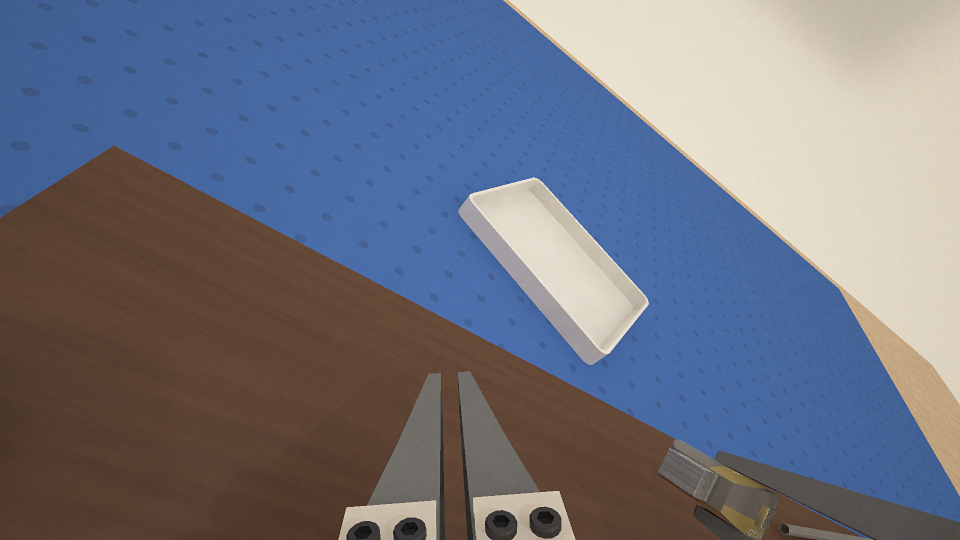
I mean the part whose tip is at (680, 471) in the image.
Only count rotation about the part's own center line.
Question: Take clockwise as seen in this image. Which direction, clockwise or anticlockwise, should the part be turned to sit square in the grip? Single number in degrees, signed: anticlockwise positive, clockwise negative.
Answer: 4
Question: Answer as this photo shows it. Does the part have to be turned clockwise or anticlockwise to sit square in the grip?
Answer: Anticlockwise
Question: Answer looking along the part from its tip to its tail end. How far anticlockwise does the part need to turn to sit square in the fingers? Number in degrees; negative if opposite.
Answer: 4
